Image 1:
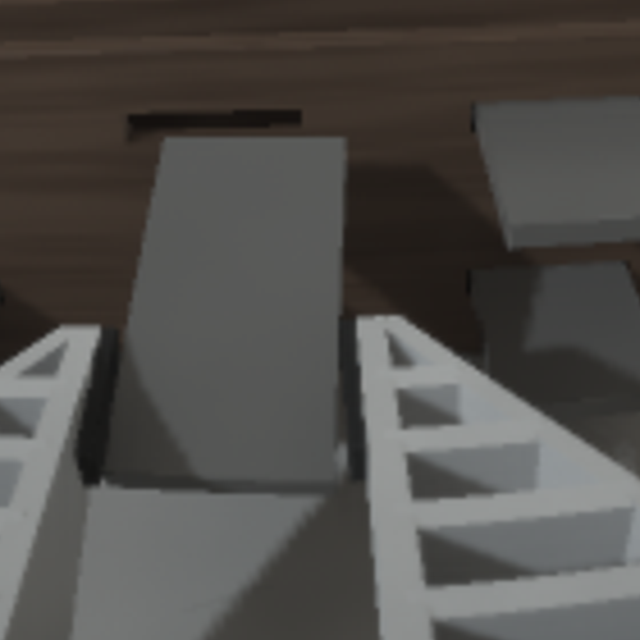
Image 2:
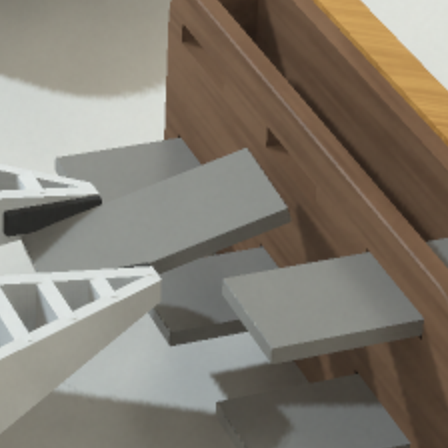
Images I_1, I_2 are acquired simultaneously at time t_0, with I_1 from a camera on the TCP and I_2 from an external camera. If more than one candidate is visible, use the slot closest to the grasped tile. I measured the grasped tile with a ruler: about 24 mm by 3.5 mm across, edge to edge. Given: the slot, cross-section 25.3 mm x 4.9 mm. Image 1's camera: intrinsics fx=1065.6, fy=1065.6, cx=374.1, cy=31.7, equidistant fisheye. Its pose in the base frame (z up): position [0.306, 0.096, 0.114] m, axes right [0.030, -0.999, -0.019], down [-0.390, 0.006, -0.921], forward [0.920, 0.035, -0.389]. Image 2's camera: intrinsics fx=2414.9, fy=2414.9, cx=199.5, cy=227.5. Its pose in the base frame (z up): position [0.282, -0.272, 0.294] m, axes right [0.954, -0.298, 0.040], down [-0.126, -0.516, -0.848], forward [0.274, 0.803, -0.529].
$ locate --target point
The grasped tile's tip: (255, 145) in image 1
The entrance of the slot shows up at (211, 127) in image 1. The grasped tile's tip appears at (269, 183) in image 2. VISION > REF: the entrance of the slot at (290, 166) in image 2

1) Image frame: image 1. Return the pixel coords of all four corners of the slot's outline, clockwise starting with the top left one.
(121, 113), (301, 108), (303, 139), (125, 144)

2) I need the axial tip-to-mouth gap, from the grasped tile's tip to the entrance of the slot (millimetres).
8 mm

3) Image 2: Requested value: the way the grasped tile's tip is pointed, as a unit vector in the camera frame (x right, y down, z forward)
[0.92, -0.37, 0.13]

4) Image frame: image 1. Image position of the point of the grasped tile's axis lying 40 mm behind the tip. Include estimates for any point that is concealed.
(225, 407)

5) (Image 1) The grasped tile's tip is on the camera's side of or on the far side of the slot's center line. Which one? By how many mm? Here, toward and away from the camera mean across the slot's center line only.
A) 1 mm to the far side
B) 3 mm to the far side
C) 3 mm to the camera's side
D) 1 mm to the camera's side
C

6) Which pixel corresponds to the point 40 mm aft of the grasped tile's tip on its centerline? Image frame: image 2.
(83, 257)

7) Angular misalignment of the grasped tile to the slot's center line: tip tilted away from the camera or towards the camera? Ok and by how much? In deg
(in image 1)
Towards, 16 degrees

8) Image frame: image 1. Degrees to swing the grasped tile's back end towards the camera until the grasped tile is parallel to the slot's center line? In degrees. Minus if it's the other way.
16

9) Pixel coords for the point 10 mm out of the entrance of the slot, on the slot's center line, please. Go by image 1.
(204, 162)

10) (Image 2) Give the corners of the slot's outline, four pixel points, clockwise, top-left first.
(267, 126), (316, 186), (315, 207), (266, 147)

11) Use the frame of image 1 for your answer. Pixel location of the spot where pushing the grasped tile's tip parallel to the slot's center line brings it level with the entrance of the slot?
(258, 118)

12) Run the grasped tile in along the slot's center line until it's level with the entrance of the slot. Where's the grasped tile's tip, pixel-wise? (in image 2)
(304, 177)

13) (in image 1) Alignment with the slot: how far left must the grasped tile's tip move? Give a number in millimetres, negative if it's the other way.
6

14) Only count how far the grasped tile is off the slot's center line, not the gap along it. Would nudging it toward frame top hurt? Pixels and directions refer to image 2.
No

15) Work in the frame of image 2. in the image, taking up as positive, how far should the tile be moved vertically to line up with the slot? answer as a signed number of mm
+3 mm

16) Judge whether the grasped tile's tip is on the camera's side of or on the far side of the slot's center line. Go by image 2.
Camera's side

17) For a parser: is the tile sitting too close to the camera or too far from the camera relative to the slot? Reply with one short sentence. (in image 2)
It is too close to the camera.
